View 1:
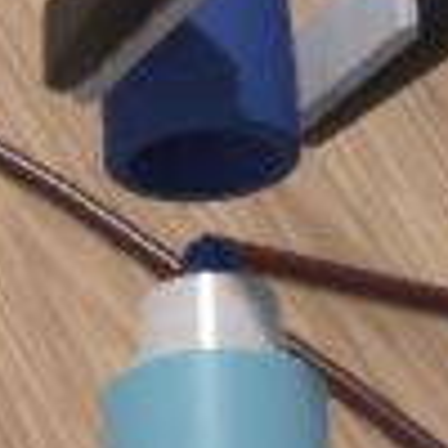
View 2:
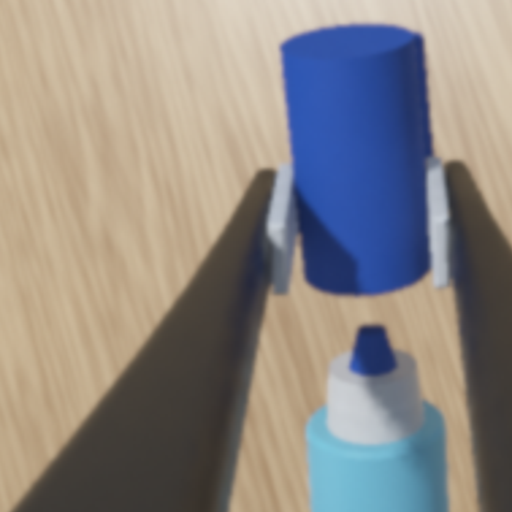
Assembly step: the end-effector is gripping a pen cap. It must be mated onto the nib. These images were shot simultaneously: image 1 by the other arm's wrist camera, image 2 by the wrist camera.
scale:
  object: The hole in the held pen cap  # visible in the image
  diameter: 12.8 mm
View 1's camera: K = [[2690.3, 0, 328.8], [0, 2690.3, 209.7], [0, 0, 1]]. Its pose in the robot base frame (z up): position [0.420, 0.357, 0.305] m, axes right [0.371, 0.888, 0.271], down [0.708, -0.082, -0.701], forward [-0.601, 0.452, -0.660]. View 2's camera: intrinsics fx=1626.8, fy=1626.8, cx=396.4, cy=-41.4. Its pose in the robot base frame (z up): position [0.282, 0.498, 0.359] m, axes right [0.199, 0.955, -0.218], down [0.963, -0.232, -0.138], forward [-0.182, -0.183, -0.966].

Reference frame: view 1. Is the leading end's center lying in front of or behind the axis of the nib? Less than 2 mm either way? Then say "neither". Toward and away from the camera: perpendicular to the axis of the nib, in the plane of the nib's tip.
neither
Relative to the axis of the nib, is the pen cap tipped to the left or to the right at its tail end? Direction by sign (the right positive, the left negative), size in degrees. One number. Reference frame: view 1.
-1.5
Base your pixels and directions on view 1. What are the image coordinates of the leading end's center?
(203,163)
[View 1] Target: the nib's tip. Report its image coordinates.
(208,247)
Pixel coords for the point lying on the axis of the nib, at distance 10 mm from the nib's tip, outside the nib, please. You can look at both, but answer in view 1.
(203,137)
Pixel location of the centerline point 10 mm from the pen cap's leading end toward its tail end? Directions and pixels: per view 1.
(196,55)
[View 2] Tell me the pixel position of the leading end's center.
(368,270)
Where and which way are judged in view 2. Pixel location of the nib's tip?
(371,329)
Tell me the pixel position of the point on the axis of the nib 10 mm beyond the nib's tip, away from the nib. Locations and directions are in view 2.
(367,253)
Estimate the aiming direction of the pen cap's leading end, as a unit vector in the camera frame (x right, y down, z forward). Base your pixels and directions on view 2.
[0.09, 0.97, 0.21]
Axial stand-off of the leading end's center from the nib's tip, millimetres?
8 mm
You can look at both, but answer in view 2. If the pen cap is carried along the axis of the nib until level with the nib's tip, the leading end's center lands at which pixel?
(371,328)
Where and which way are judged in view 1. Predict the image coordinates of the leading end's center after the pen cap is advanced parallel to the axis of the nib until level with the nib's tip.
(207,247)
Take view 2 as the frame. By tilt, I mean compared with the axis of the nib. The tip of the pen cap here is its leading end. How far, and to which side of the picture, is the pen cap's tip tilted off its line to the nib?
2.4° to the right
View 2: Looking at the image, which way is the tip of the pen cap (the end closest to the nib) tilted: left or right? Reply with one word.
right
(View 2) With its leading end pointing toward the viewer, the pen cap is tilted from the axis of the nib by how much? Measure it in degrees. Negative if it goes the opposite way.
-1.1
